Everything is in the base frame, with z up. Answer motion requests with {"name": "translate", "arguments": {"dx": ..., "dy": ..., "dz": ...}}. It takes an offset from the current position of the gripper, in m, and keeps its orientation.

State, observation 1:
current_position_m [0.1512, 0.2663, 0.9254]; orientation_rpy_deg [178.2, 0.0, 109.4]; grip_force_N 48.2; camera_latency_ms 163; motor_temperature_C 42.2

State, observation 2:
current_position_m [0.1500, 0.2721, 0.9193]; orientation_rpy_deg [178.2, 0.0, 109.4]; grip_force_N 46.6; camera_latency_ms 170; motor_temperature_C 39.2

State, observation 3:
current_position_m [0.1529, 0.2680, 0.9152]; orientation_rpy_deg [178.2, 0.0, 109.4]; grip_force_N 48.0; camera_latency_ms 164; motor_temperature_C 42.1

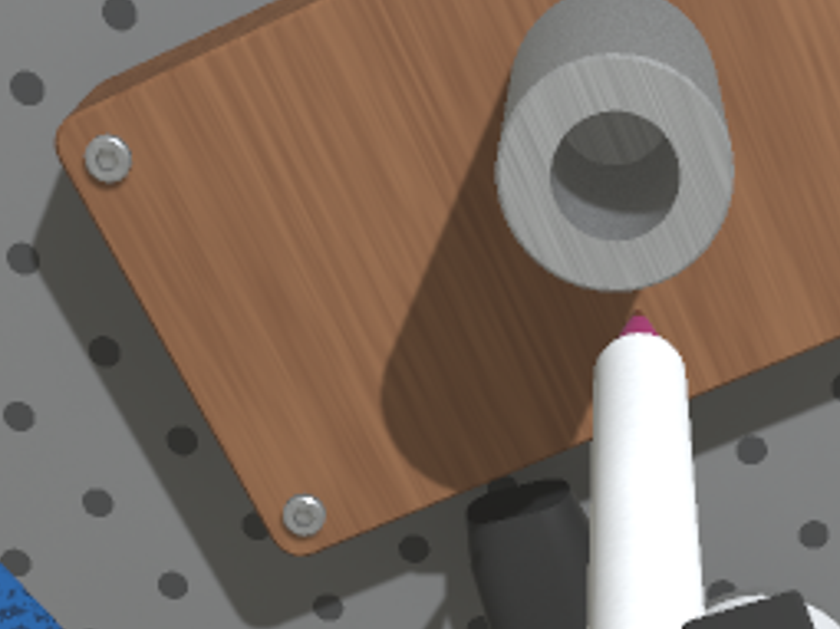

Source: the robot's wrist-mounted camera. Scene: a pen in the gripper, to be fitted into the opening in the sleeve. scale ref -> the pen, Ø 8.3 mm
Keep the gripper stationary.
{"name": "translate", "arguments": {"dx": 0.0000, "dy": 0.0000, "dz": 0.0000}}
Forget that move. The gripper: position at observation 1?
[0.1512, 0.2663, 0.9254]
